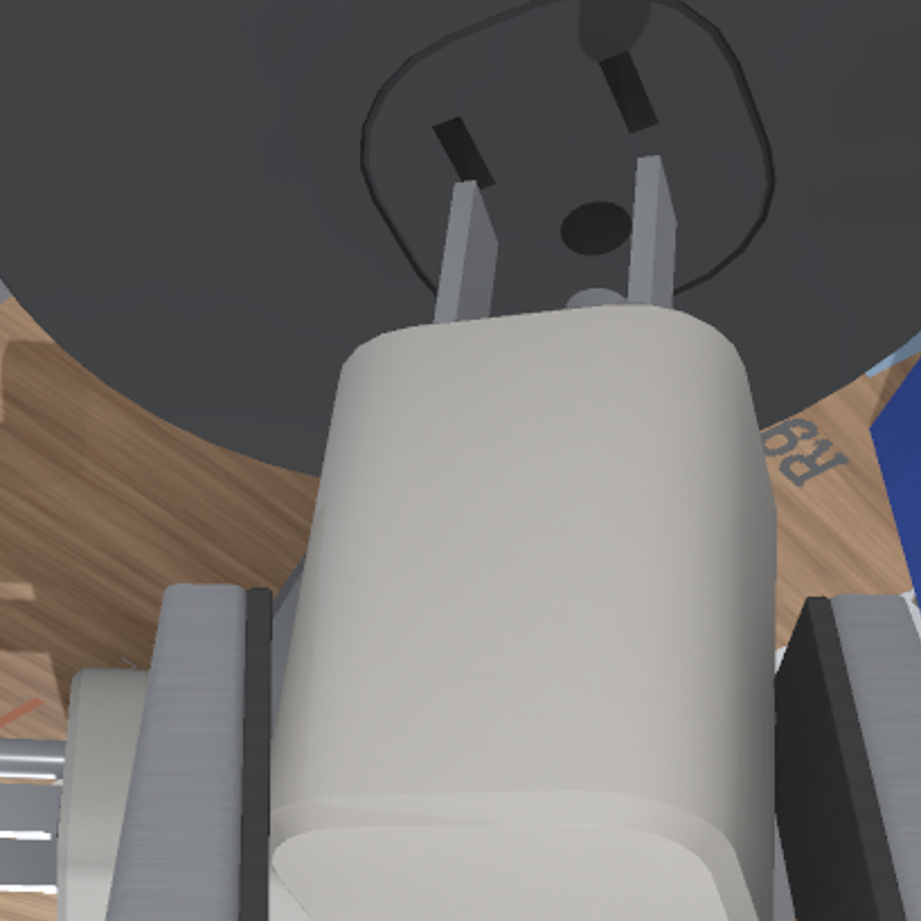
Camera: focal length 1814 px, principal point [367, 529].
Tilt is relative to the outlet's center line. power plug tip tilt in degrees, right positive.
10
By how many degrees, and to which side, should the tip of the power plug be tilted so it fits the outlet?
10° to the left
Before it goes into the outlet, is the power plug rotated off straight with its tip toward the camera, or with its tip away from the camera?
It's rotated with its tip toward the camera.
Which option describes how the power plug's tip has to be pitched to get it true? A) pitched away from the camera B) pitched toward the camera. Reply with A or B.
A
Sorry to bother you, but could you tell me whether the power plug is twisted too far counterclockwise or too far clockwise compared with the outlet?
Clockwise
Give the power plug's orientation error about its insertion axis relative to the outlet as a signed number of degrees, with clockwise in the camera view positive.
7°
